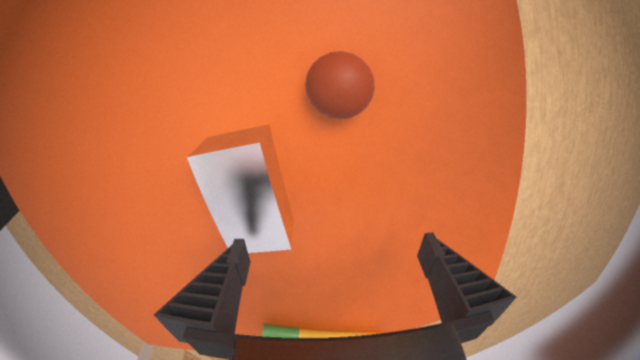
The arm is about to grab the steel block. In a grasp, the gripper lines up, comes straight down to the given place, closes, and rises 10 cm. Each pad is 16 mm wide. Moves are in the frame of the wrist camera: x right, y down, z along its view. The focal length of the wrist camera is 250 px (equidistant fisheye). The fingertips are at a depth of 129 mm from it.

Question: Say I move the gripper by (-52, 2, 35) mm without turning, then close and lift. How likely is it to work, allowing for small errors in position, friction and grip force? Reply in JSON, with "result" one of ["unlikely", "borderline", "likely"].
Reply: {"result": "borderline"}

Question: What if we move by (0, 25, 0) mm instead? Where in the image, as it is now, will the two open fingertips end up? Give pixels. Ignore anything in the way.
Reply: (250, 291) and (416, 284)

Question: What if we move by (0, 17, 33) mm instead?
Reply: (262, 260) and (400, 255)

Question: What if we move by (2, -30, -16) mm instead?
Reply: (240, 198) and (438, 193)

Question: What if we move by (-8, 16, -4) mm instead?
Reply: (233, 278) and (407, 274)
